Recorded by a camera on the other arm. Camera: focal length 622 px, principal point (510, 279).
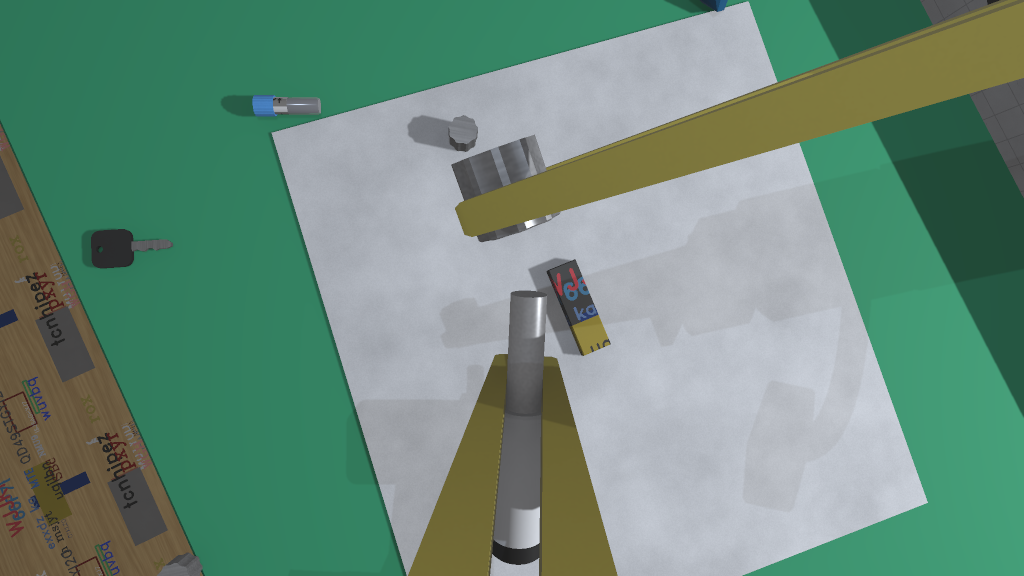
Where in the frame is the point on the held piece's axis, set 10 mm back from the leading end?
(504, 182)

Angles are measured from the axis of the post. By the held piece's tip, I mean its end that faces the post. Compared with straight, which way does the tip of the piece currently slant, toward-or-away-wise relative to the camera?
Away from the camera

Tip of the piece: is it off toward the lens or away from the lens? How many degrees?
Away from the lens, 2°

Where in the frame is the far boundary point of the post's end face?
(528, 290)

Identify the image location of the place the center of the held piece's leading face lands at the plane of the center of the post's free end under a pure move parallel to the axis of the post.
(516, 294)

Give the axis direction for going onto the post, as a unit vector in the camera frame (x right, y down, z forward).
[-0.04, 0.98, 0.17]

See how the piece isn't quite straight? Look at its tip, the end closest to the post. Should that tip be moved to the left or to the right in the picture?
Left

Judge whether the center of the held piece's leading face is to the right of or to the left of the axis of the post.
Left

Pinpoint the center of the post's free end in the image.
(528, 294)

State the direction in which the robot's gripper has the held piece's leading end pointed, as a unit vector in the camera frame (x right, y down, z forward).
[0.33, 0.93, 0.18]
